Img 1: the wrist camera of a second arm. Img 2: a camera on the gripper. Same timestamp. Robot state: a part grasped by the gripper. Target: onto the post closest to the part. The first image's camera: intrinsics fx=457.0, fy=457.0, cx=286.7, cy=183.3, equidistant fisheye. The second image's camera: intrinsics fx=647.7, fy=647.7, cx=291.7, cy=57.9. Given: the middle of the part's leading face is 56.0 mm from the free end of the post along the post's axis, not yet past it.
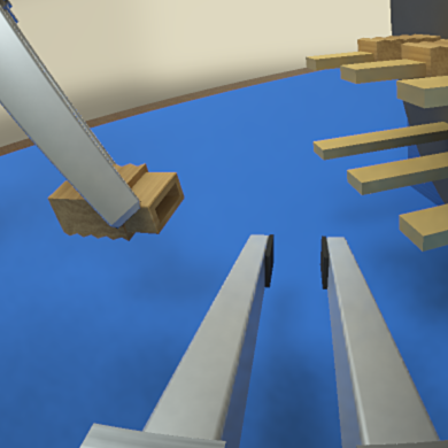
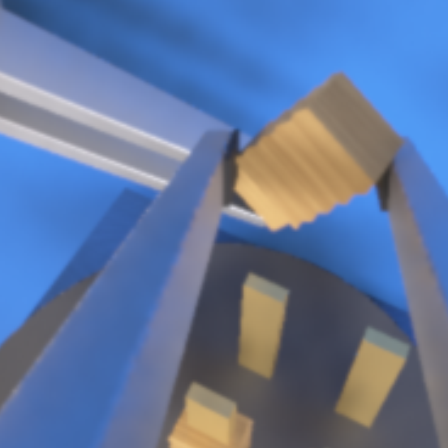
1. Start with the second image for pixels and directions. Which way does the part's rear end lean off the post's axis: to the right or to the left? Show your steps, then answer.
Leading end at [258, 188]
30 mm back along its center line: [334, 140]
If it were straight, that would be at [265, 100]
The difference has a component of 72.8 px to the right
At about 5.21 px/mm, that's 72.8 / 5.21 = 14.0 mm
Its rear end leans asin(14.0 / 30) = 28° that way, so its leading end points to the left
Answer: right
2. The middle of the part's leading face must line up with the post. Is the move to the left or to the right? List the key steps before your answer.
Leading end at [258, 188], post at [266, 287]
Gap along the axis ≈ 56.0 mm
Pushed straight on, it lands at [249, 300]
Its miss has a component of 15.5 px to the left
Scale that way ≈ 3.48 px/mm
Offset = 15.5 / 3.48 = 4.5 mm
Answer: right
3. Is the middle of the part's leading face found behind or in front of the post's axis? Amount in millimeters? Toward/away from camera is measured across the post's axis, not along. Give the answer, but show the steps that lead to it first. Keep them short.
The second image: leading end at [258, 188], post at [266, 287]
The first image: leading end at [168, 202], post at [354, 182]
Let g be the gap along the axis, d the offset away from the second image's camera, and s the offset to the right in the second image
s ≈ -4.5 mm
In the second image it looks 20.6 mm out along the axis: 0.44 g + 0.9 d + 0.02 s = 20.6
In the first image it looks 51.3 mm out along the axis: 0.94 g + 0.02 d + 0.33 s = 51.3
Solving: g = 56.3 mm, d = -4.5 mm
Answer: 4.5 mm in front
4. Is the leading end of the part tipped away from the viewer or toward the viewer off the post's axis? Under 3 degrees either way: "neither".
away
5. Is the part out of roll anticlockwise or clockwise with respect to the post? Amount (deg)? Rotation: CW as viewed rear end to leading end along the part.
11 degrees clockwise
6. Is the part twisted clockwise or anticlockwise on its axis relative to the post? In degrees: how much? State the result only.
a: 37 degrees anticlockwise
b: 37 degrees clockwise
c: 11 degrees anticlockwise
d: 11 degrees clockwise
d
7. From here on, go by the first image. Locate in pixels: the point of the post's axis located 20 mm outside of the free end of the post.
[291, 194]
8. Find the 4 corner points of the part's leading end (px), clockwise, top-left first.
[177, 171], [185, 198], [159, 235], [148, 206]
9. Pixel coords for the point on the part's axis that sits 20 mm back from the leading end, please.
[112, 200]
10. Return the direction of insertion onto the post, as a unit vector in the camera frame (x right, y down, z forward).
[0.97, -0.18, 0.19]
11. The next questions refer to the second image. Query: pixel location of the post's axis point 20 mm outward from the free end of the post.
[270, 253]
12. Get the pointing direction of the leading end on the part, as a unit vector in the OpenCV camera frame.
[-0.53, 0.45, 0.72]
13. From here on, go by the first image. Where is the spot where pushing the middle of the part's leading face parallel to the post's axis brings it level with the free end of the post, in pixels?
[356, 168]
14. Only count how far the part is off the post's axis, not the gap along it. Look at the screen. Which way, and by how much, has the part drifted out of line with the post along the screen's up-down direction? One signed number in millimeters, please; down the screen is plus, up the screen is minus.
-4.1 mm
